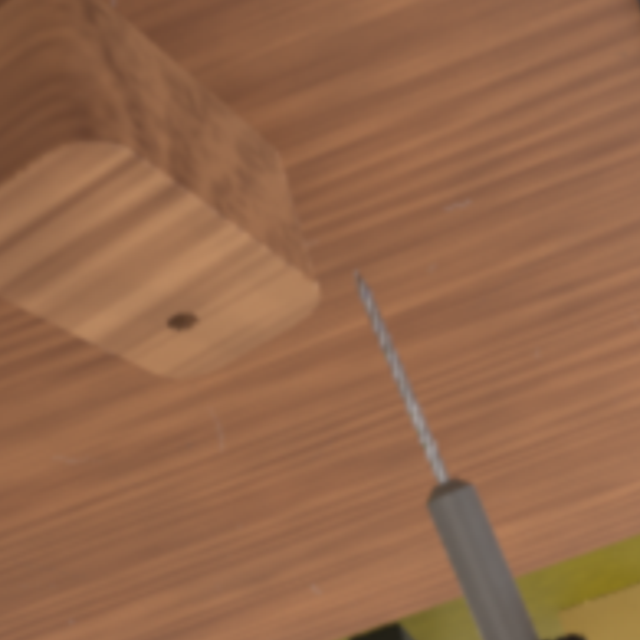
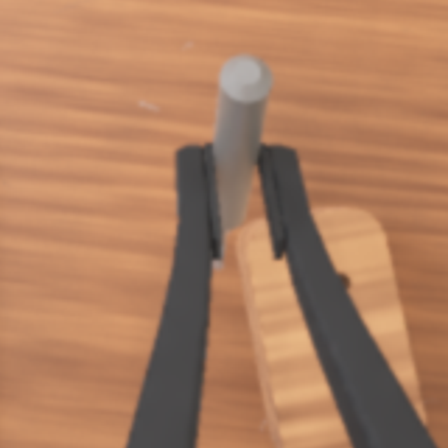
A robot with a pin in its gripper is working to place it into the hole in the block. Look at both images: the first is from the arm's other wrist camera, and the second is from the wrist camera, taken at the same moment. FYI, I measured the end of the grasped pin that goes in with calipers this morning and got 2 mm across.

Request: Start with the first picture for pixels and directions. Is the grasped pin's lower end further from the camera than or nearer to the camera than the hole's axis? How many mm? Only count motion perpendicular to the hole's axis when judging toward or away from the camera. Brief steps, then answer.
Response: Leading end at [355, 270], hole at [182, 322]
Gap along the axis ≈ 2.5 mm
Pushed straight in, it lands at [351, 258]
Its miss has a component of 19.3 px nearer to the camera
Scale that way ≈ 3.56 px/mm
Offset = 19.3 / 3.56 = 5.4 mm
Answer: Nearer, 5.4 mm

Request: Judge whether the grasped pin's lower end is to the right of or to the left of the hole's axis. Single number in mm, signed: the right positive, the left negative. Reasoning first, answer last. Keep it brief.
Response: Leading end at [355, 270], hole at [182, 322]
Gap along the axis ≈ 2.5 mm
Pushed straight in, it lands at [351, 258]
Its miss has a component of 180.1 px to the right
Scale that way ≈ 6.26 px/mm
Offset = 180.1 / 6.26 = 28.8 mm
Answer: 28.8

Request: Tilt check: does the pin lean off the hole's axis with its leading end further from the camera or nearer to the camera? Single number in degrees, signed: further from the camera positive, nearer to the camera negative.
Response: -20

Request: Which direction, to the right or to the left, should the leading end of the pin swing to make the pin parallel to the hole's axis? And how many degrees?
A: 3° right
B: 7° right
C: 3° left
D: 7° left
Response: B

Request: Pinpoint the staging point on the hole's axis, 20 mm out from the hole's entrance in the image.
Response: [206, 428]

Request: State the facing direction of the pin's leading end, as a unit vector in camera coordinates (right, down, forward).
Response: [-0.39, -0.92, 0.10]

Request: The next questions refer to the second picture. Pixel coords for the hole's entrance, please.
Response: [340, 283]

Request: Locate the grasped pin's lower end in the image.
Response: [217, 269]

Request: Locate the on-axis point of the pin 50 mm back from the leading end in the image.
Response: [229, 189]

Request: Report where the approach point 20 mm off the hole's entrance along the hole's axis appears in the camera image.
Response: [358, 291]

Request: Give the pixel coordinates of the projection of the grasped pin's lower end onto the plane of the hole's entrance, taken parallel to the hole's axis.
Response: [216, 269]
